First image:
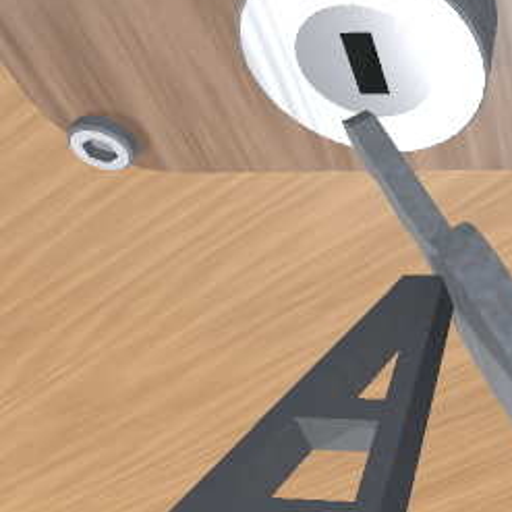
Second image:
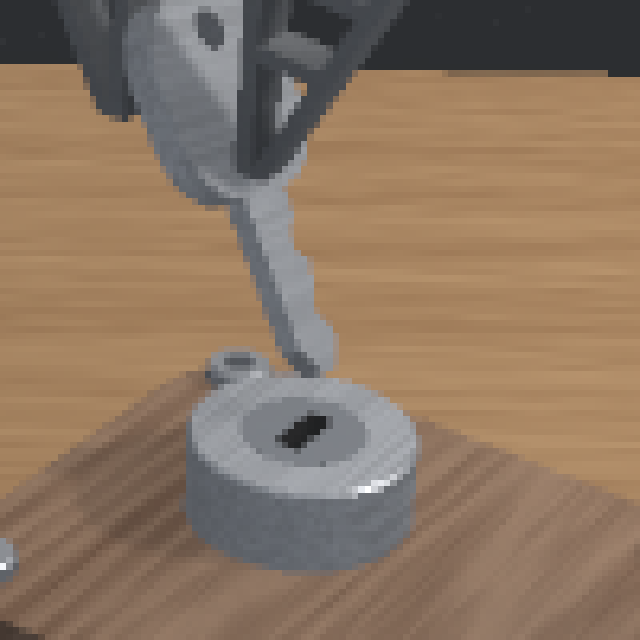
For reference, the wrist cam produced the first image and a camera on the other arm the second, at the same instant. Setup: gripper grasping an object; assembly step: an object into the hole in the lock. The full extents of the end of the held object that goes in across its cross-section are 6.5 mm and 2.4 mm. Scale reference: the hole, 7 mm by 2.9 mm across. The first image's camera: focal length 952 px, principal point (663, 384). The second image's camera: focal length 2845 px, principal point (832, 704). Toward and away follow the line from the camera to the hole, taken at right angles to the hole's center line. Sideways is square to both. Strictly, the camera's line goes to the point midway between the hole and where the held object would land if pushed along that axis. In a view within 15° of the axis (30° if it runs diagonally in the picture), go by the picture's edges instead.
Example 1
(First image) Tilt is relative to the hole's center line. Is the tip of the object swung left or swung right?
It's swung left.
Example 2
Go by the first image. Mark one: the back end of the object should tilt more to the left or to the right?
left
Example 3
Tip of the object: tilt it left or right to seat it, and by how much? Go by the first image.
Right by 34°
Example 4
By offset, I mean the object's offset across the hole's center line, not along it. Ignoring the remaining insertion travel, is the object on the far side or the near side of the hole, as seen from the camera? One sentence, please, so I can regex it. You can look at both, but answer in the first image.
It is on the far side.
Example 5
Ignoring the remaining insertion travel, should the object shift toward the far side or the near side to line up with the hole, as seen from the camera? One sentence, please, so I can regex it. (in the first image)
It should shift toward the near side.
